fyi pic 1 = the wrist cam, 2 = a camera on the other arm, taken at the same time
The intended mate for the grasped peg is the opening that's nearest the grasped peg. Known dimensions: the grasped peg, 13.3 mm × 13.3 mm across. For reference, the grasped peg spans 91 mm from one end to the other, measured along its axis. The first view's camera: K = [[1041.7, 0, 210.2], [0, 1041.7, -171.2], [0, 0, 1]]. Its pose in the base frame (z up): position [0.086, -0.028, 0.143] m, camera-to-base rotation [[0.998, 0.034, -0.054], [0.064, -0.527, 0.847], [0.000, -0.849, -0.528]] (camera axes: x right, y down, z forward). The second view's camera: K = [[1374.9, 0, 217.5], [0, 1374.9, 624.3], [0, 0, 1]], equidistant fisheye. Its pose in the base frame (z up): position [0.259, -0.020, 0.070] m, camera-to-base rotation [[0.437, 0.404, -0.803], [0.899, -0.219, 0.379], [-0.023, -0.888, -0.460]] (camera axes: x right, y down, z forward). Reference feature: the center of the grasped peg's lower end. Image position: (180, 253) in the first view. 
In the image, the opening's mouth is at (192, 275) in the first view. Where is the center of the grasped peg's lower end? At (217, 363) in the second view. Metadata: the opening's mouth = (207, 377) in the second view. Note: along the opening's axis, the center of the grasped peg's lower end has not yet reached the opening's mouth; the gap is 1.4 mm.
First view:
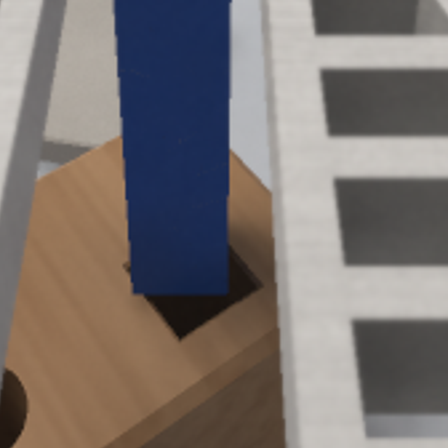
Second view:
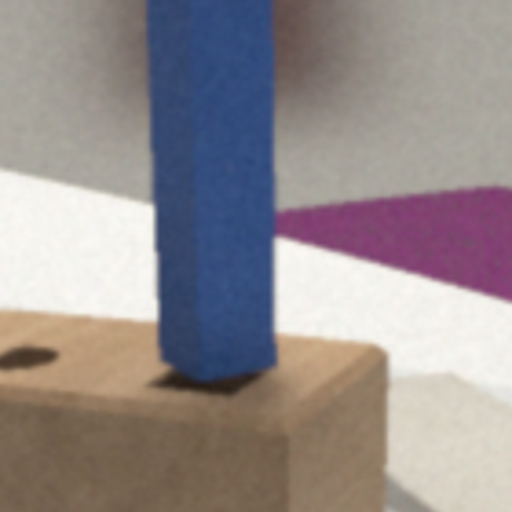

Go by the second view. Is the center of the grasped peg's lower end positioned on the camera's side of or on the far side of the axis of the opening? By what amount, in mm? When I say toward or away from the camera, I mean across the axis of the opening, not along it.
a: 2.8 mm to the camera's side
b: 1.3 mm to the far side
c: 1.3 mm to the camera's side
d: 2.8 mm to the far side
d

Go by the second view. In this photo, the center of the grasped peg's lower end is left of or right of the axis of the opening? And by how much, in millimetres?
1.6 mm right

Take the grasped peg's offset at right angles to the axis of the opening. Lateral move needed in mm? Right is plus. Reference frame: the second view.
-1.6 mm

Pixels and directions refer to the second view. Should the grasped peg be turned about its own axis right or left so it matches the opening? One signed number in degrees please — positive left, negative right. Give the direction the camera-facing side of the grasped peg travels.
-35.7
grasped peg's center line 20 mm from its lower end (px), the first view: (178, 159)
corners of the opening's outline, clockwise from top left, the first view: (127, 266), (203, 219), (258, 285), (179, 337)
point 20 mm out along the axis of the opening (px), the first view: (190, 182)
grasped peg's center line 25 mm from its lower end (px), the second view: (213, 203)
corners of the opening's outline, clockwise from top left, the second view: (147, 385), (186, 361), (265, 370), (229, 395)
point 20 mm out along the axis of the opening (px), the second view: (203, 249)
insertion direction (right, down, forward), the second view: [0.02, 0.89, 0.46]
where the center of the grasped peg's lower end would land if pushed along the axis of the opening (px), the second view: (217, 372)
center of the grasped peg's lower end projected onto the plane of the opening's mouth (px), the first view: (181, 258)

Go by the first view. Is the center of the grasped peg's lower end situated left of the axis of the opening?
yes

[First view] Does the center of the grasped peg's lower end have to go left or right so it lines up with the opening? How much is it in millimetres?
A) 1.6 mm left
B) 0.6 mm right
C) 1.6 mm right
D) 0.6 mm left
C
